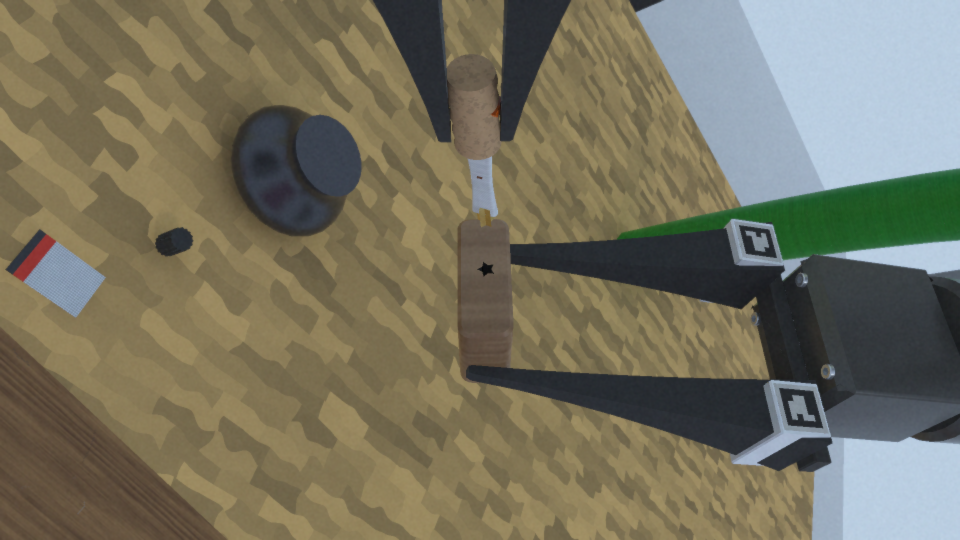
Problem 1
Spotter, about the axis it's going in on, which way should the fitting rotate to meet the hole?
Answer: Counterclockwise

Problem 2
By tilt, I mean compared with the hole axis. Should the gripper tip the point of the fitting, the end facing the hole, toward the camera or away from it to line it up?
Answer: Toward the camera

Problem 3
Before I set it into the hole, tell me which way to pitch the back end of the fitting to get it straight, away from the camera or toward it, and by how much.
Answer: Away from the camera by 5°

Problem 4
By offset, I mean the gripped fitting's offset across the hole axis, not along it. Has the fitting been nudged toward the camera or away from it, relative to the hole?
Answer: Away from it

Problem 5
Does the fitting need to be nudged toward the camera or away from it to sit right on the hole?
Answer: Toward it

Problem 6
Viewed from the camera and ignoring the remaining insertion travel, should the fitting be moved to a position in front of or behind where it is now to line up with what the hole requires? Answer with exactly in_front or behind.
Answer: in_front

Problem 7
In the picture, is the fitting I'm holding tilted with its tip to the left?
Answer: No

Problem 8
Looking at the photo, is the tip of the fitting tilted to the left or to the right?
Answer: To the right.

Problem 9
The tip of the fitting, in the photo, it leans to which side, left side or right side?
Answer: right
